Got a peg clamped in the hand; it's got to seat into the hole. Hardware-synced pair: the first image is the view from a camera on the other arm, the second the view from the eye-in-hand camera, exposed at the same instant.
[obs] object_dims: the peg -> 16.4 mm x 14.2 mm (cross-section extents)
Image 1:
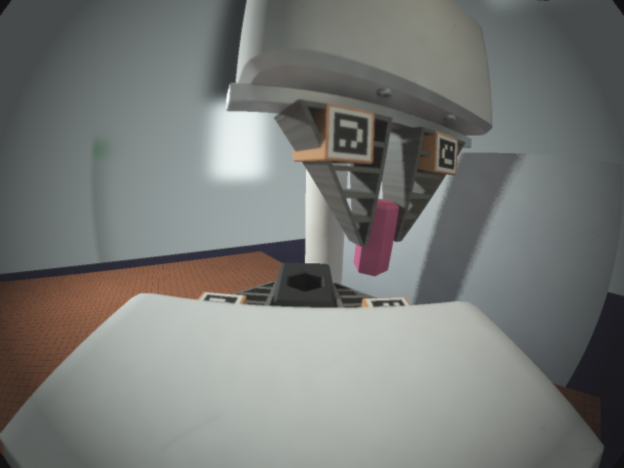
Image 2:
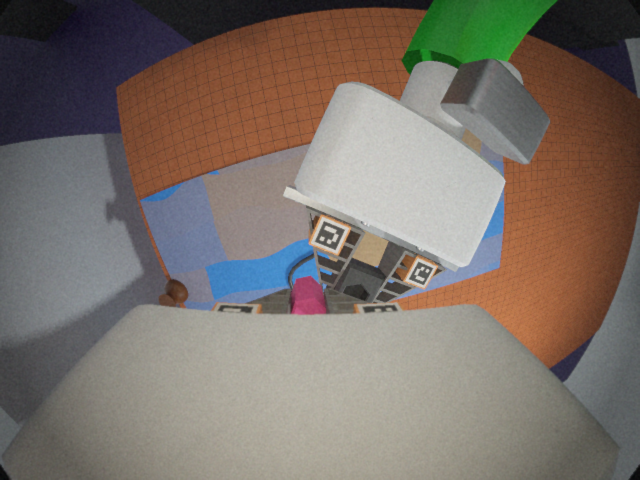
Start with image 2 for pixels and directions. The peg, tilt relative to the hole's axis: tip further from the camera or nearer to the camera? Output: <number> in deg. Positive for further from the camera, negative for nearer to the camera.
2.7

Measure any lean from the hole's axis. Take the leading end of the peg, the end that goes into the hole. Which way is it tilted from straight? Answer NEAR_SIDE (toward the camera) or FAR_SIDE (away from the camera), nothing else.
FAR_SIDE

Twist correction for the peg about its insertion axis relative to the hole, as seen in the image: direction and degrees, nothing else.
clockwise 5.0°

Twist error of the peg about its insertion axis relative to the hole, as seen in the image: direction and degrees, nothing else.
counterclockwise 5.0°

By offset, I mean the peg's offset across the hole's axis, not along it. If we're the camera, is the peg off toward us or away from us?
toward us

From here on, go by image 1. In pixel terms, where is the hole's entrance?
[305, 280]

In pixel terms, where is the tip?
[370, 268]

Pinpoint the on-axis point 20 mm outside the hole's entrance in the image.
[306, 237]

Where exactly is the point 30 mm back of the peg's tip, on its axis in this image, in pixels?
[379, 204]

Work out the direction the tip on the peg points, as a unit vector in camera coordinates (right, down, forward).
[-0.04, 0.93, 0.36]

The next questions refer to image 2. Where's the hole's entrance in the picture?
[354, 297]

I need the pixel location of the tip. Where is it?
[306, 288]

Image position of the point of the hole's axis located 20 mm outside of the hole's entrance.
[361, 314]

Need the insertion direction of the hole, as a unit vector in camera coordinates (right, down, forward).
[-0.06, -0.23, 0.97]

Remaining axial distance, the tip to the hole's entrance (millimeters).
5.0 mm

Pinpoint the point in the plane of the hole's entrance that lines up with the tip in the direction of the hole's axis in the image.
[306, 284]

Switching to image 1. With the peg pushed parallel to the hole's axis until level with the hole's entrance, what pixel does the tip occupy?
[368, 278]

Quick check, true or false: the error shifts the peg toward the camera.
False

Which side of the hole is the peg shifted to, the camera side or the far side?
The far side, 7.5 mm.
